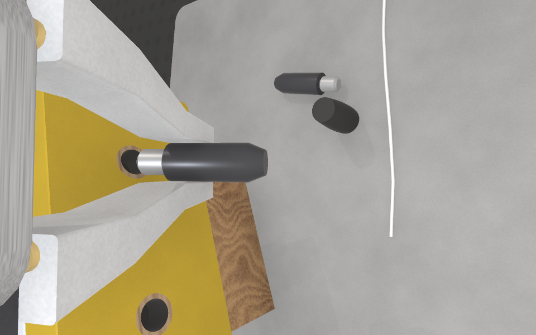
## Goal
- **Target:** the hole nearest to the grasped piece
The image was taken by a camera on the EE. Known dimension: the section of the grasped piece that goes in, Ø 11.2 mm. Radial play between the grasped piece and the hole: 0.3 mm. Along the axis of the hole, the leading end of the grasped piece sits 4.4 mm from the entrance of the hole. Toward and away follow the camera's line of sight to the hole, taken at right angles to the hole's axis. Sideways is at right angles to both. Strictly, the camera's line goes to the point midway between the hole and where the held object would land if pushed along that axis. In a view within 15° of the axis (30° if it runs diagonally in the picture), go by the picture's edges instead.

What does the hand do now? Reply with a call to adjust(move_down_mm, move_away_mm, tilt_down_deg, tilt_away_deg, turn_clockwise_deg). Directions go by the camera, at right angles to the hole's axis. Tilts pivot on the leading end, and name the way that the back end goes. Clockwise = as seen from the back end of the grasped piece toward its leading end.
adjust(-1.8, 0.1, -30, -14, 0)
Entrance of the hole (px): (134, 161)
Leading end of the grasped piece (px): (141, 161)
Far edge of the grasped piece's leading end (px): (146, 157)
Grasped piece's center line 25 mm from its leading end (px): (195, 162)
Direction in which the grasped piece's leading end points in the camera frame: [-0.98, -0.01, 0.17]
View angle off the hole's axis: 36.6 degrees
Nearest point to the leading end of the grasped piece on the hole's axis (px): (139, 158)
